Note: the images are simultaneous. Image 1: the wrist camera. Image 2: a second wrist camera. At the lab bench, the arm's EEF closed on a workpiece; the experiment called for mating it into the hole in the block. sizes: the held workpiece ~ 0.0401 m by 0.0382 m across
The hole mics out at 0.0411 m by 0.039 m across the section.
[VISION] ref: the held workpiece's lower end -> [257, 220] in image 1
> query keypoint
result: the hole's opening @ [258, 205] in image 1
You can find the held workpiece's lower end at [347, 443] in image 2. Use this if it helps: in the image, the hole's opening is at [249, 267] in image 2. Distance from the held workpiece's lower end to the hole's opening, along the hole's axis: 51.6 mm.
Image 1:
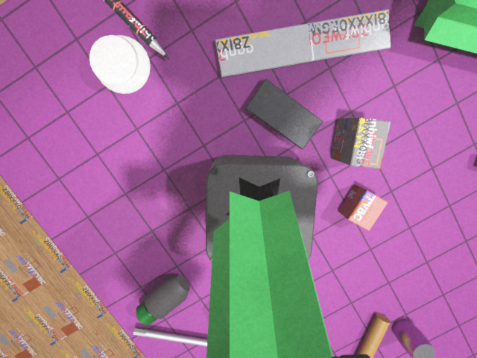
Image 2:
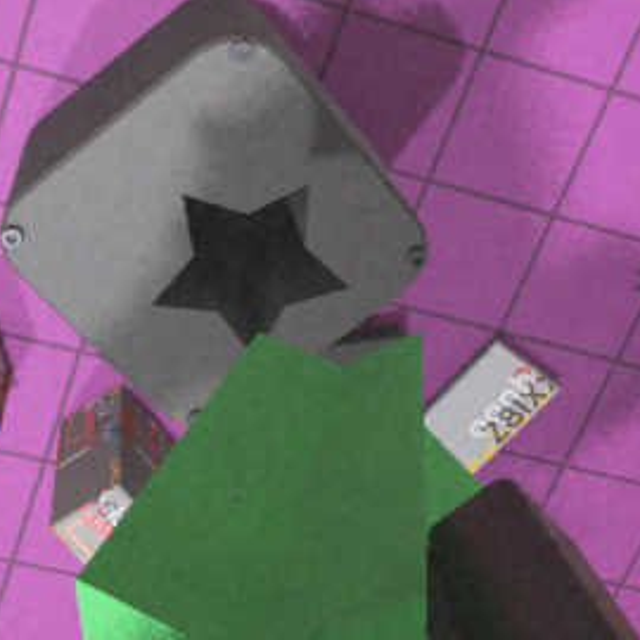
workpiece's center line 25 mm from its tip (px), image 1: [262, 267]
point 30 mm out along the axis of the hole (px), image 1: [263, 221]
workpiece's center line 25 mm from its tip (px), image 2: [332, 510]
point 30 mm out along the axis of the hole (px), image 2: [270, 351]
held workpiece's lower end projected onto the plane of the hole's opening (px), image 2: [292, 276]
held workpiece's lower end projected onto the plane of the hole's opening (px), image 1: [250, 193]
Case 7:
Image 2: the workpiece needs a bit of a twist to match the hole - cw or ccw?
cw
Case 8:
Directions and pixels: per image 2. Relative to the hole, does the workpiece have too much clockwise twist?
No.
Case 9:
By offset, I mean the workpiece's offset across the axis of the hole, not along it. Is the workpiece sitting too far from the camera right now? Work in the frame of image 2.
Yes
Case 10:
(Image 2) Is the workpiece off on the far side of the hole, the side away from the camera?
Yes
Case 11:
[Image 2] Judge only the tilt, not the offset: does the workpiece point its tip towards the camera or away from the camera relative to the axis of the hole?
away
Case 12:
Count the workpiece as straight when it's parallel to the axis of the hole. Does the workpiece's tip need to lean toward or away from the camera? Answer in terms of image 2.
It needs to lean toward the camera.
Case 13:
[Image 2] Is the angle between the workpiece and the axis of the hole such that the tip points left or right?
right
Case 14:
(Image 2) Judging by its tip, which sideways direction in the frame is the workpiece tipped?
Right
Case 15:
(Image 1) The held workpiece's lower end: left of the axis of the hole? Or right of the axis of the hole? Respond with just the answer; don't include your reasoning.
left
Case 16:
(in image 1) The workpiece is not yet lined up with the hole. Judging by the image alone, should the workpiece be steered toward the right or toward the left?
Toward the right
